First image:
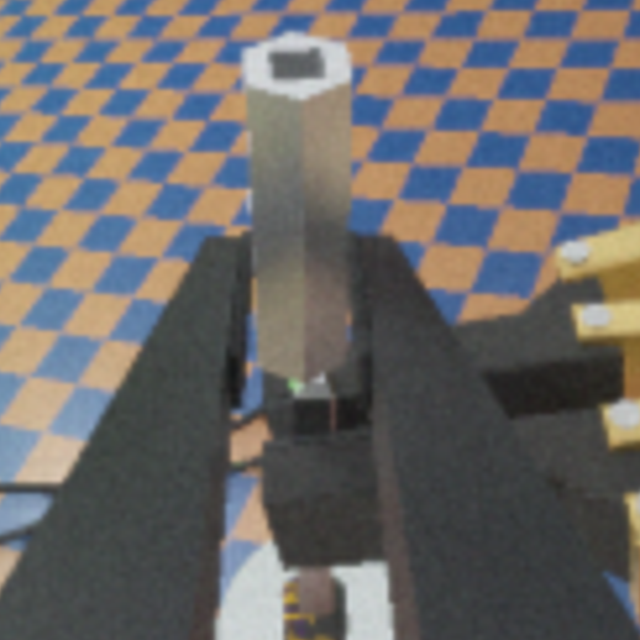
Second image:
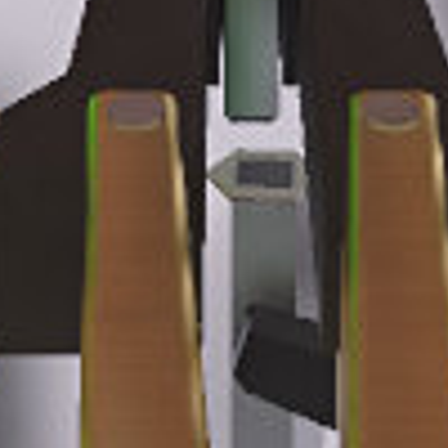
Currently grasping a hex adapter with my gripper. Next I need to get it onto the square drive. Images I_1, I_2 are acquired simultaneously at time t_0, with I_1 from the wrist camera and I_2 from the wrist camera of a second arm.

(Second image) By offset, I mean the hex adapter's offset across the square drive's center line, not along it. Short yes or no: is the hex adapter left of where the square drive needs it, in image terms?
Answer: No
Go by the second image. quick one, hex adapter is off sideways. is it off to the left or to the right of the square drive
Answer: to the right
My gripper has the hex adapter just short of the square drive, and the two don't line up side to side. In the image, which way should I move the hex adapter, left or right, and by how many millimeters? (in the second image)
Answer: Left, 1.7 mm
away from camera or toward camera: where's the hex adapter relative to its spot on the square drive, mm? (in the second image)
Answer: away from camera, 1.9 mm
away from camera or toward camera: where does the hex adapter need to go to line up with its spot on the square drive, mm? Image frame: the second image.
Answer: toward camera, 1.9 mm
